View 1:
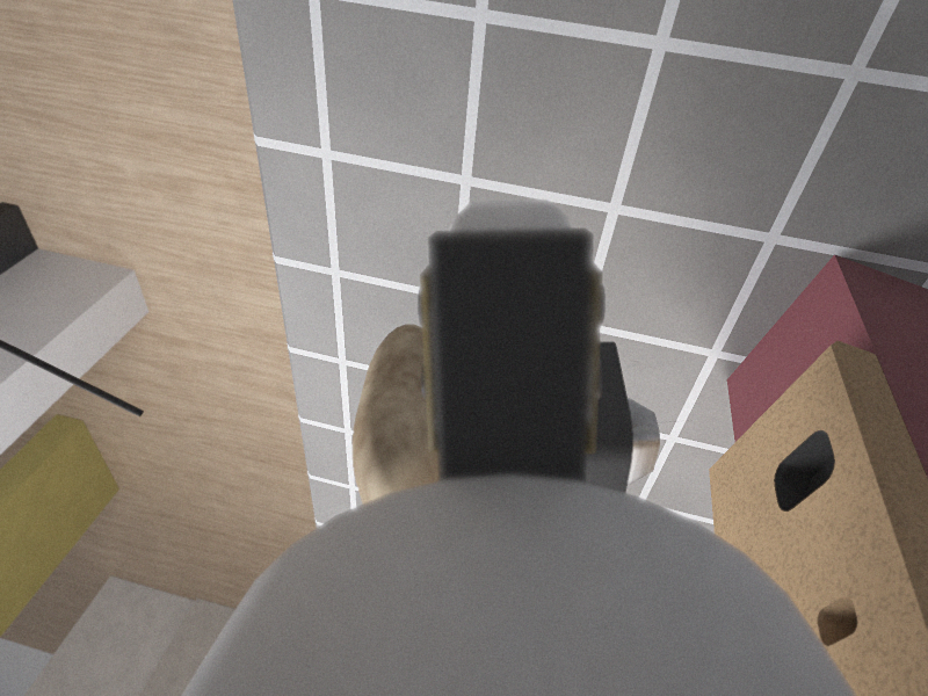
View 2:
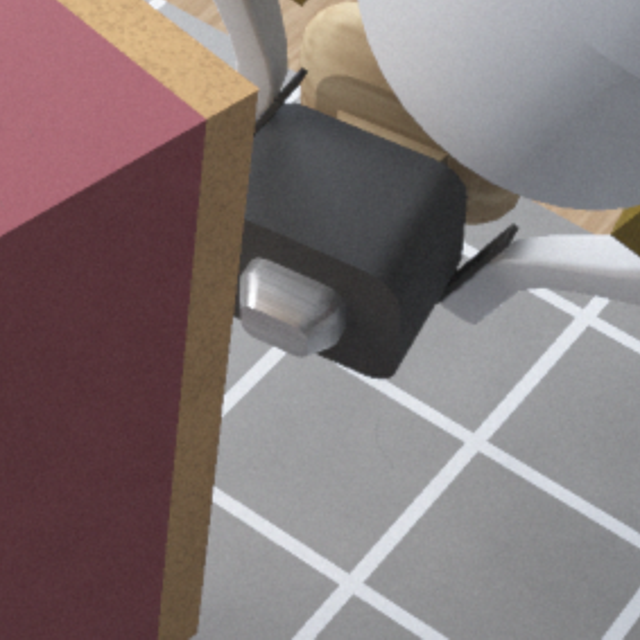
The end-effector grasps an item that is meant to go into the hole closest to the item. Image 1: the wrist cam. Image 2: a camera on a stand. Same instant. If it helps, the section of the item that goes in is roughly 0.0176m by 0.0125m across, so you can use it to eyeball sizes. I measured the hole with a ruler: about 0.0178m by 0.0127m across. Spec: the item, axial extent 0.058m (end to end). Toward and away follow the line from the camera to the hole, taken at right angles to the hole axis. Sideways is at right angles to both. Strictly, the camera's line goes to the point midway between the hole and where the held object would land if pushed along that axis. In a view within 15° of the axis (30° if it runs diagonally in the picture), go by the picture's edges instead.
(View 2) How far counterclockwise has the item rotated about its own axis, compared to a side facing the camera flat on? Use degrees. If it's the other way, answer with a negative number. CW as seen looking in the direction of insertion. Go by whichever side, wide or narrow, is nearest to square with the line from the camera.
-18
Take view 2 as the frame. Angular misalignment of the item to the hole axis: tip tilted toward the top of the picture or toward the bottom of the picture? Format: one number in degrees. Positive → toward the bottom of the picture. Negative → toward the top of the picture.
21
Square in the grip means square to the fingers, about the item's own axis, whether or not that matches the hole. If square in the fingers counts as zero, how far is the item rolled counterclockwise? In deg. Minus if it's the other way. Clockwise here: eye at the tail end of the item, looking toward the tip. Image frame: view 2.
-25
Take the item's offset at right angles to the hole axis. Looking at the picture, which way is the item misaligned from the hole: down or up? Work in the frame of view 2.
Up
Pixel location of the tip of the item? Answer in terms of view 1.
(652,442)
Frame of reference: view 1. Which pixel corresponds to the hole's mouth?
(802,471)
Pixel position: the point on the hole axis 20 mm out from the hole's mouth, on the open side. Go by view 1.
(710,437)
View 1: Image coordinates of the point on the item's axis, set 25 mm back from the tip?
(529,441)
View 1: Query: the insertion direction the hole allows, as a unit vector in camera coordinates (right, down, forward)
[0.94, 0.35, 0.00]
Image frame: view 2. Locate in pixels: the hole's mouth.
(137,459)
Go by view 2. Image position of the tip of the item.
(274,332)
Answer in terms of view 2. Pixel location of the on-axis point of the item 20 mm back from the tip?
(332,240)
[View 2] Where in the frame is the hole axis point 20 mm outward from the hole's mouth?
(234,394)
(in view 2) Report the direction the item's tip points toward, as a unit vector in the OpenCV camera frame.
[-0.48, 0.65, -0.58]
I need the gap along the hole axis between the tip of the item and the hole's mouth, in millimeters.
31.1
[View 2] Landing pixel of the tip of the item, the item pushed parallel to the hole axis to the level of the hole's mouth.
(124,429)
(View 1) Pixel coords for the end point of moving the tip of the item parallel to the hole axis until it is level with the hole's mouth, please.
(795,494)
